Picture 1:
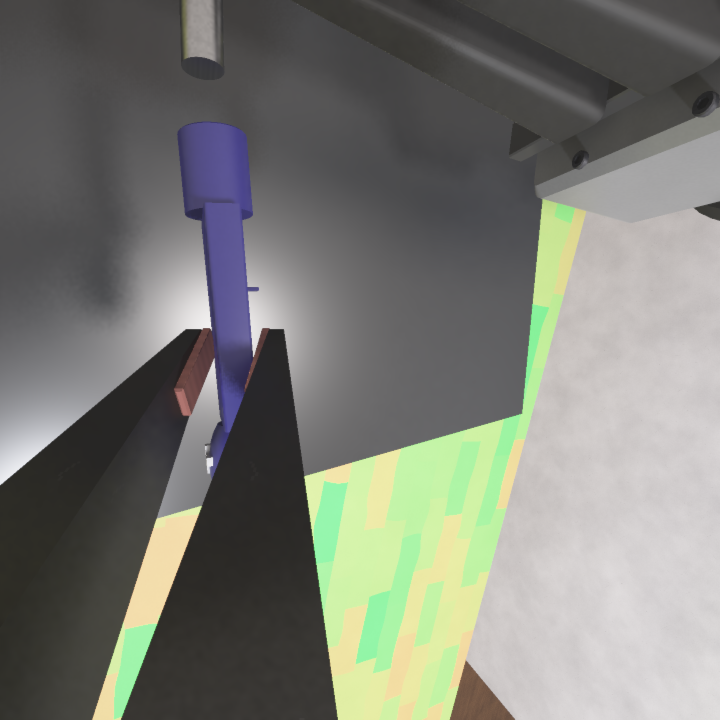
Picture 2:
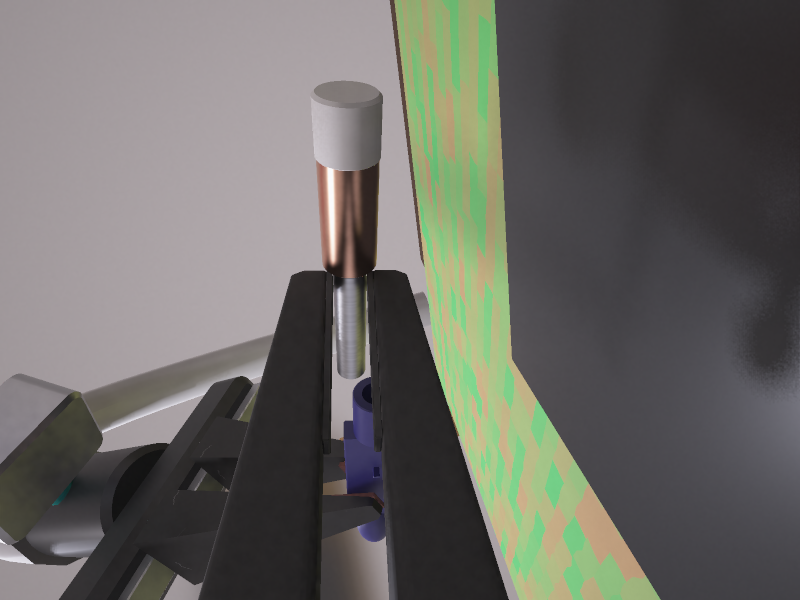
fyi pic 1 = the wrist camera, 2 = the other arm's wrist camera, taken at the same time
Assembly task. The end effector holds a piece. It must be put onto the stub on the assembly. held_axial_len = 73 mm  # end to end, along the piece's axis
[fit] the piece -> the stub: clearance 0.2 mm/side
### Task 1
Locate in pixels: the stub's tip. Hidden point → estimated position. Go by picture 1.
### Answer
[203, 68]

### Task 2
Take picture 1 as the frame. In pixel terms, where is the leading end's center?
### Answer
[212, 135]

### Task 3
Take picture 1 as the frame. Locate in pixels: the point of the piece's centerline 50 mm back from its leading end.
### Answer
[235, 393]

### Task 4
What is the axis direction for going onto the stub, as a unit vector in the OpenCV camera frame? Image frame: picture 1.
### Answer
[0.00, -1.00, -0.07]

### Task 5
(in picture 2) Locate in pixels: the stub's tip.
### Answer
[351, 368]

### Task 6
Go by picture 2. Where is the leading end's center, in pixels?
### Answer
[376, 393]

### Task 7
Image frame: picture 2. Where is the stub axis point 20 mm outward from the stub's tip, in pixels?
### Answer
[352, 414]

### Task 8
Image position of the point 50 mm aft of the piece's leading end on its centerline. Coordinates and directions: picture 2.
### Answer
[374, 495]

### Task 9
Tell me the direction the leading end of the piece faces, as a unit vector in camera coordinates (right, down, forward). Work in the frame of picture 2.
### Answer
[0.04, -0.80, -0.60]

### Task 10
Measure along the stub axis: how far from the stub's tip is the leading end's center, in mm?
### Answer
8 mm

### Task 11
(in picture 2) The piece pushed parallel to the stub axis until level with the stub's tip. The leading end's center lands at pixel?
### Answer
[377, 372]

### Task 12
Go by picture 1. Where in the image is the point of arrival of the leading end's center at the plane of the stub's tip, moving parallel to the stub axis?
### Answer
[211, 89]

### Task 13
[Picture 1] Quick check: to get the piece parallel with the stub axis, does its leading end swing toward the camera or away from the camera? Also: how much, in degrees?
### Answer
away, 1°

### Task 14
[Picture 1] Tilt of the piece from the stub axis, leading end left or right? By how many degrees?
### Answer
left, 4°

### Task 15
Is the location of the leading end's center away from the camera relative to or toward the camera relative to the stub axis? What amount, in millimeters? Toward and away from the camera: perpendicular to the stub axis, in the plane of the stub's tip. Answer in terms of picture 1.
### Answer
away, 7 mm

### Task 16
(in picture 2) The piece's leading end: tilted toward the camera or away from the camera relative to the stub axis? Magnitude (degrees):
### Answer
away, 4°

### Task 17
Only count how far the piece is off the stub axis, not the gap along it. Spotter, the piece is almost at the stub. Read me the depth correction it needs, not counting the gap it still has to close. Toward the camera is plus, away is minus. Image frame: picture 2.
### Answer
-1 mm

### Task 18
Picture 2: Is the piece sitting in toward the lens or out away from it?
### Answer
in
